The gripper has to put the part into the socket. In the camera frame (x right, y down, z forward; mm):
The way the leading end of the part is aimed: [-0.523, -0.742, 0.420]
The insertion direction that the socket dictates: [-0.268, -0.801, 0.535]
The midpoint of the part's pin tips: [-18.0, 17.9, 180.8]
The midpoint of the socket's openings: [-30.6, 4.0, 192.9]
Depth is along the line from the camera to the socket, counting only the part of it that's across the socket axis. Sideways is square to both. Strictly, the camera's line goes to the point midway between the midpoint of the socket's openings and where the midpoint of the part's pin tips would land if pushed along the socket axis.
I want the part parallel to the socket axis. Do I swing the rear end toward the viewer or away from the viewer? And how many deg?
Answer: 4 deg toward
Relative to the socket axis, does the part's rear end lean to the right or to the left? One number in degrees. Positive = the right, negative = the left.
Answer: 16
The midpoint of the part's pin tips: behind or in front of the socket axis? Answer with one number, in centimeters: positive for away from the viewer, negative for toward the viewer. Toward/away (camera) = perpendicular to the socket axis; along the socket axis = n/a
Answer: -0.22
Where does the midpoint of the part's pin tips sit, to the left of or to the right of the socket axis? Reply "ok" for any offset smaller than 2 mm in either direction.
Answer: Right
